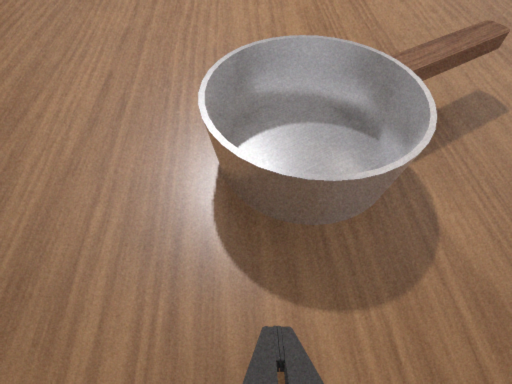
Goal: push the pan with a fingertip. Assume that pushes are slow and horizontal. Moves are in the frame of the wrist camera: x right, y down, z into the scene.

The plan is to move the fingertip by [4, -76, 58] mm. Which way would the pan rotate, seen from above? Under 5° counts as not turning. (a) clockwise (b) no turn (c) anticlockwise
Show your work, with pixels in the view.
The push goes from [276, 331] to [276, 175].
In the view, it goes mostly up.
The center of mass is at [316, 129]. Projected to the push's height, it's at [315, 136].
The push's line passes left of the center of mass.
Pushing up, left of the center of mass, turns it clockwise.
Answer: a

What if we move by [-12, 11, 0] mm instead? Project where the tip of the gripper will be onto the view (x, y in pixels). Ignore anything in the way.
[252, 353]
